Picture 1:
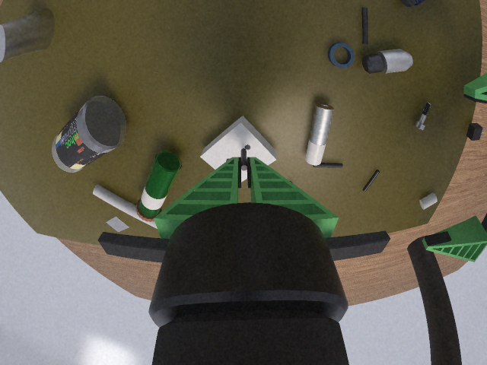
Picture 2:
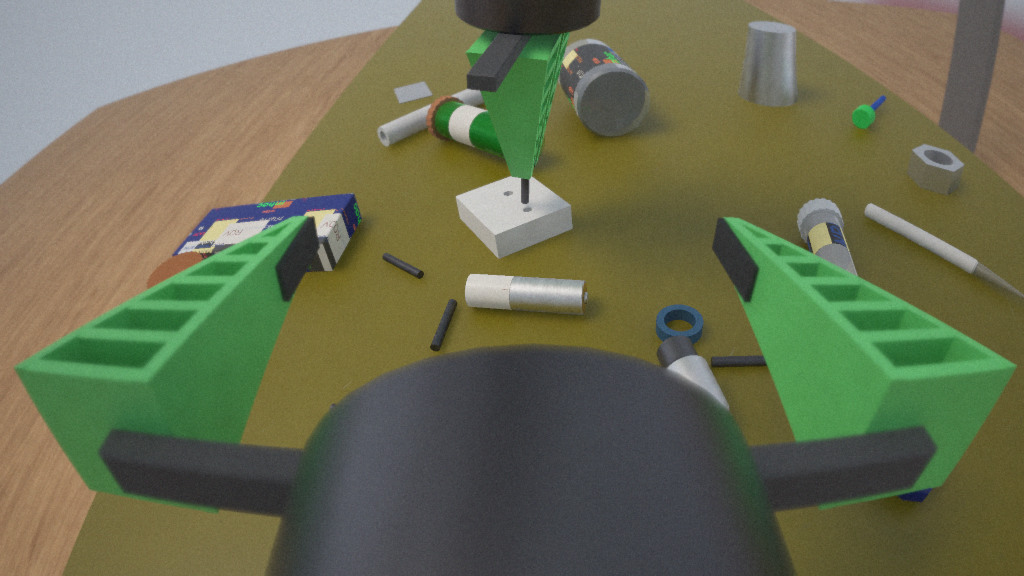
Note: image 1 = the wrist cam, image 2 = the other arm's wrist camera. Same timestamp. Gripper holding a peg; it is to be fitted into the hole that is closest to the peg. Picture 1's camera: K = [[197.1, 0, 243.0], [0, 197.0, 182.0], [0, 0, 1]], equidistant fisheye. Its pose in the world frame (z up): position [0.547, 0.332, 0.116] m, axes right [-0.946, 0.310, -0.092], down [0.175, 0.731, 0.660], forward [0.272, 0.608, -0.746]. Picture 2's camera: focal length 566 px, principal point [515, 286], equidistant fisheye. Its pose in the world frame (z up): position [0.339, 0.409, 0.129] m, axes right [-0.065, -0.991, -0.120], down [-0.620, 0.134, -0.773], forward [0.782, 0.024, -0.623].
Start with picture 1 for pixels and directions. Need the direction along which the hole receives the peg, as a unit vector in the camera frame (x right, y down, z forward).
[0.09, -0.66, 0.75]

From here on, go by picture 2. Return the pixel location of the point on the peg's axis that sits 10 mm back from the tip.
[525, 185]

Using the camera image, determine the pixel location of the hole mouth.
[527, 209]

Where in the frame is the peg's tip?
[524, 201]

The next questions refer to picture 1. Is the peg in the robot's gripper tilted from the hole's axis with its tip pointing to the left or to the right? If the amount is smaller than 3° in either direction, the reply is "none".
Left

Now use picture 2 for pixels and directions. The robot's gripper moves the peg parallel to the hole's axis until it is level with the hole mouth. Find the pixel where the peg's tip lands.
[525, 206]

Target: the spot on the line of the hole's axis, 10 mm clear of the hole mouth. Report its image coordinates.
[525, 191]

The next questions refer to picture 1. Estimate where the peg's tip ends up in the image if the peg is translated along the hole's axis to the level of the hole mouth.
[243, 148]

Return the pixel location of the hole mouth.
[247, 147]

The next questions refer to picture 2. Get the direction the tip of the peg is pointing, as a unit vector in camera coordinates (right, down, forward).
[-0.01, 0.68, 0.73]

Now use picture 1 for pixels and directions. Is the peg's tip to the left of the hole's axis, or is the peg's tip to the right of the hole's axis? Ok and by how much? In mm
Left, 3 mm

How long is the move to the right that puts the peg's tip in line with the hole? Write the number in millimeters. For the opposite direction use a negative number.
3

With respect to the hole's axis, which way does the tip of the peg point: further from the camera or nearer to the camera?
Further

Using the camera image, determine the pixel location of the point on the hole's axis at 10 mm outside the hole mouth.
[246, 154]

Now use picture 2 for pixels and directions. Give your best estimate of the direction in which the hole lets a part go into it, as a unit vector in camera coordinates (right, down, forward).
[0.12, 0.77, 0.62]

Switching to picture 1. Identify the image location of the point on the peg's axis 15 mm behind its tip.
[243, 159]

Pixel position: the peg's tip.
[243, 150]

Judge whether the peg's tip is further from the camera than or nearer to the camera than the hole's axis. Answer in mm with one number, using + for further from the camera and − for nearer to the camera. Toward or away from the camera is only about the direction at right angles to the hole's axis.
2

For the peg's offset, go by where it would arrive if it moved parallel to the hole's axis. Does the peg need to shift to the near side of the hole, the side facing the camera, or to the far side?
near
